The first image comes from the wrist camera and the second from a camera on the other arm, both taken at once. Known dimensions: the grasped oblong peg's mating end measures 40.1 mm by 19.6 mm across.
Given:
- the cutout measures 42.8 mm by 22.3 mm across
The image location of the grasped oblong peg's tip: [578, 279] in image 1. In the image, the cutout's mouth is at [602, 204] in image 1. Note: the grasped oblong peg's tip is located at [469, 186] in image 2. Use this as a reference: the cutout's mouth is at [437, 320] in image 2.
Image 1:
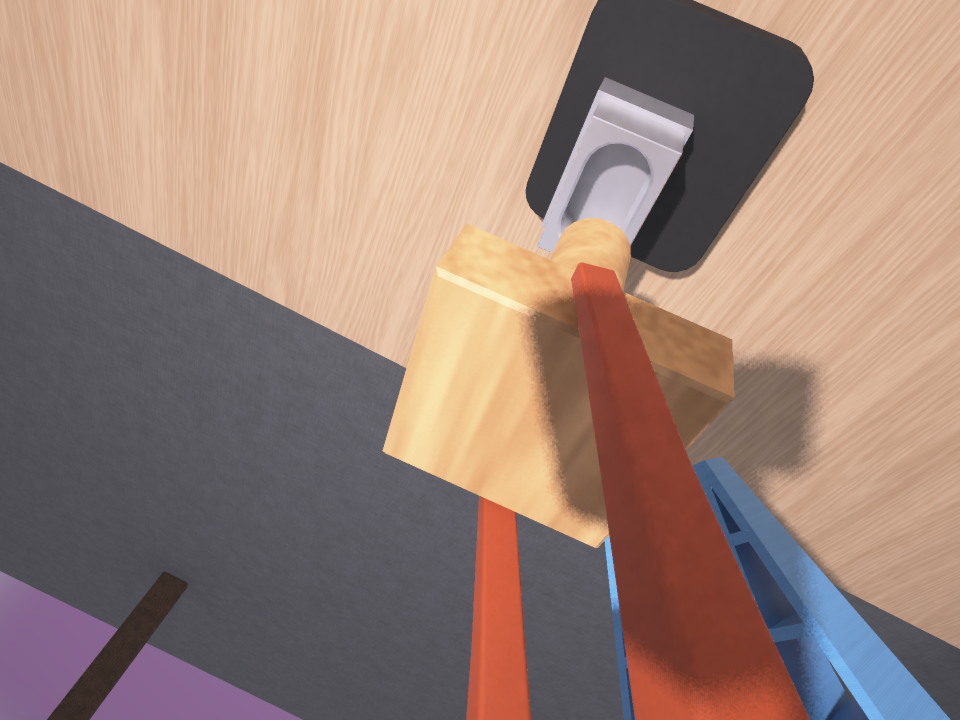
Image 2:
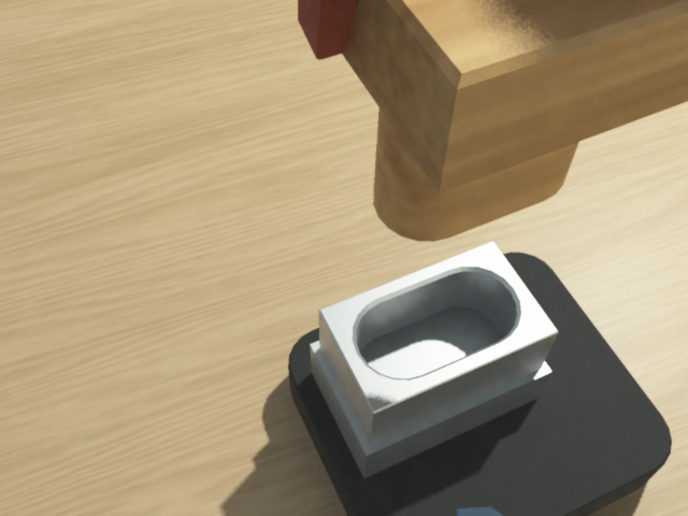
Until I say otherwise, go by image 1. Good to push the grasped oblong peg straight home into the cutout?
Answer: Yes. It's lined up and straight, so push it straight in.

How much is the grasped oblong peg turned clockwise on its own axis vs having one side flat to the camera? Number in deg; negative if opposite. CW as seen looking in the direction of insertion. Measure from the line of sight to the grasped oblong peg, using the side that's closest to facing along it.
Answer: +8
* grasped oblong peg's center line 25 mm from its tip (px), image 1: [561, 330]
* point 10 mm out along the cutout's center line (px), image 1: [598, 216]
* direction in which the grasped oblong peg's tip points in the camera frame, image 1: [0.29, -0.61, 0.73]
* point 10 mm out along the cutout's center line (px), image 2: [442, 299]
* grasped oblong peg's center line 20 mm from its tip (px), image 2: [486, 112]
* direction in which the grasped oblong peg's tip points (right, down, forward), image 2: [-0.01, 0.57, 0.82]
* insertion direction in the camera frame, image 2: [-0.01, 0.57, 0.82]
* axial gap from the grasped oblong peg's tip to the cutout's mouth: 5.1 cm
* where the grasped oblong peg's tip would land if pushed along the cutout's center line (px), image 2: [440, 320]
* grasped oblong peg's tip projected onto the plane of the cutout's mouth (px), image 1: [604, 203]

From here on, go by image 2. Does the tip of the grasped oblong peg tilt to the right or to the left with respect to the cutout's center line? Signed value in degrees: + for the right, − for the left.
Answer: 0
